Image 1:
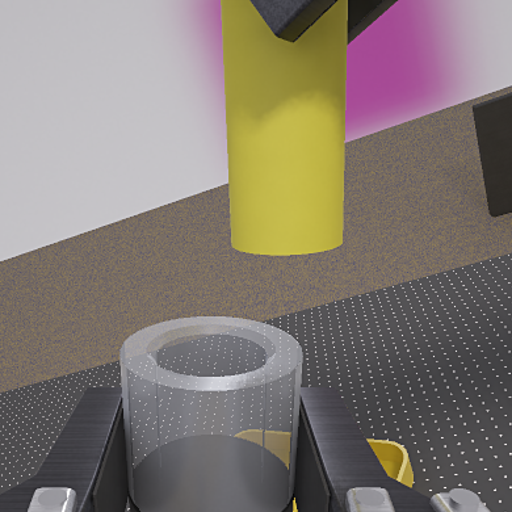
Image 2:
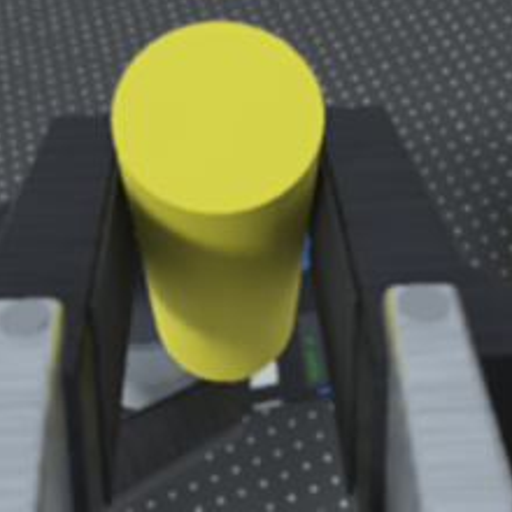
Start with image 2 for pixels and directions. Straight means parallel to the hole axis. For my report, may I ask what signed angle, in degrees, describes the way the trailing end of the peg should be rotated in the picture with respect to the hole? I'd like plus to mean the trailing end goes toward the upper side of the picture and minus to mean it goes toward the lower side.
-3°
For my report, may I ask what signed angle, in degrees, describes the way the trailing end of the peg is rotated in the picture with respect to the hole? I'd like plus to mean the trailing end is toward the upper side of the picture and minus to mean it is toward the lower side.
+3°
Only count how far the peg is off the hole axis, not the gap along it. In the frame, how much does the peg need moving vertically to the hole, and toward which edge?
10.8 mm, toward the top edge
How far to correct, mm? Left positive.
16.1 mm
